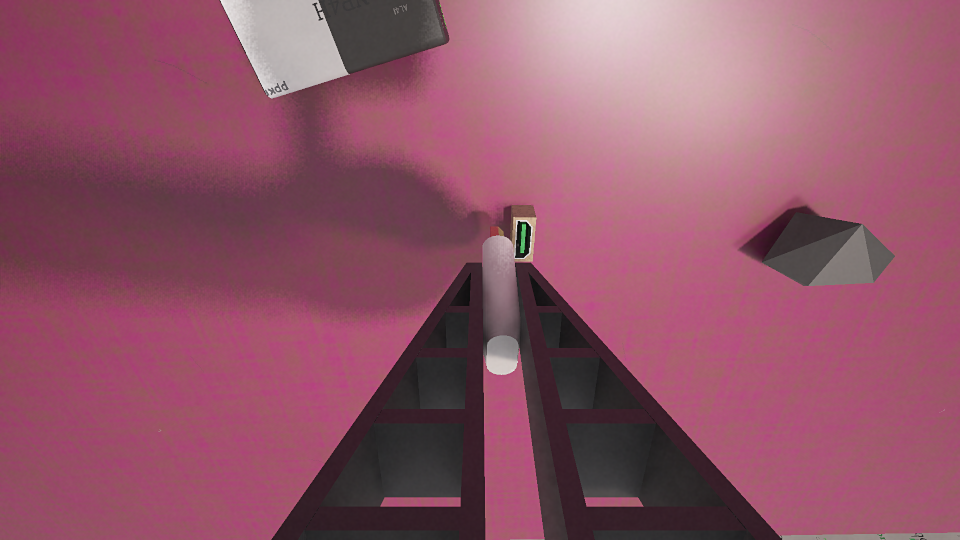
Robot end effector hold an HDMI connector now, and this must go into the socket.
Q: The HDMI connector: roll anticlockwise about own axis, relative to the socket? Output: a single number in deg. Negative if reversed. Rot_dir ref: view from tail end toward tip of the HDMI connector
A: 1
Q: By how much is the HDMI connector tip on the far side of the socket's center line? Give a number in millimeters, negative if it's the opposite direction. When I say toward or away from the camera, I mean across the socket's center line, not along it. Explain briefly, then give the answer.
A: Tip at x=496, y=243, socket at x=523, y=240
Gap along the axis ≈ 4.1 mm
Pushed straight in, it lands at x=496, y=237
Its miss has a component of 5.3 px nearer to the camera
Scale that way ≈ 2.54 px/mm
Offset = 5.3 / 2.54 = 2.1 mm
Answer: -2.1
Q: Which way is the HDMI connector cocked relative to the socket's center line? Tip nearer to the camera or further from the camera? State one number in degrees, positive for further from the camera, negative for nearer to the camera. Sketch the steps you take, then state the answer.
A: If it were straight, the HDMI connector would be seen about 27° from end-on
It's seen about 35° from end-on
Its tail end leans 35 - 27 = 8° further from the camera, so its tip points nearer to the camera
Answer: -8
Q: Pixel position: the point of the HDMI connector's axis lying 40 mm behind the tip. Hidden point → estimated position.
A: x=500, y=328
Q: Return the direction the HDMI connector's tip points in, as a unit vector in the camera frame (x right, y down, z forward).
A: [0.00, -0.63, 0.78]
